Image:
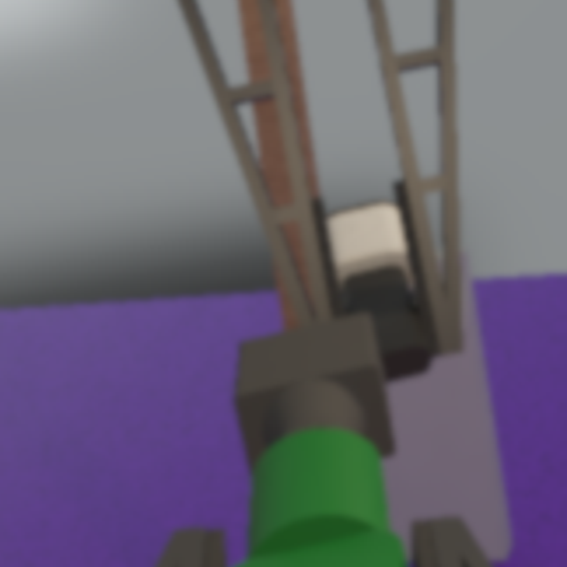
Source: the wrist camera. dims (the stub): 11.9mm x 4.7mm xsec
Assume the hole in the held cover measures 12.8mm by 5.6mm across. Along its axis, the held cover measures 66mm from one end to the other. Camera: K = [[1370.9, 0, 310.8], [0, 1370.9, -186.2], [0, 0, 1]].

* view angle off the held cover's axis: 23.3 degrees
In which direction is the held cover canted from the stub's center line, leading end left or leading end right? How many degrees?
1.4 degrees right
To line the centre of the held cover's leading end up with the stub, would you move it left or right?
right
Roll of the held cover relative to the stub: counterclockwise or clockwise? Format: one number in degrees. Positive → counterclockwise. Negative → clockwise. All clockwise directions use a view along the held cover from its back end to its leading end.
0.0
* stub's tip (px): [393, 366]
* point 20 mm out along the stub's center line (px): [408, 432]
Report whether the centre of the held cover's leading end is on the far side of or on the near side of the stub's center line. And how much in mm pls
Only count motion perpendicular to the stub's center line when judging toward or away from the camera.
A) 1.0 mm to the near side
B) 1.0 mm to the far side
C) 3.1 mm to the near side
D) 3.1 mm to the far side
C
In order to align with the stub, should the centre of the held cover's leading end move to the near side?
no
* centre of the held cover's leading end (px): [312, 367]
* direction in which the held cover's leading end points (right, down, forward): [-0.01, -0.02, 1.00]
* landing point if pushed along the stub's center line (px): [312, 360]
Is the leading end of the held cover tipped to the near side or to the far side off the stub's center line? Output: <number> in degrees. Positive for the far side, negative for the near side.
1.5
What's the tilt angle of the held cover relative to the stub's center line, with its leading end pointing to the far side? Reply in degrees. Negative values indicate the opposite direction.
1.5
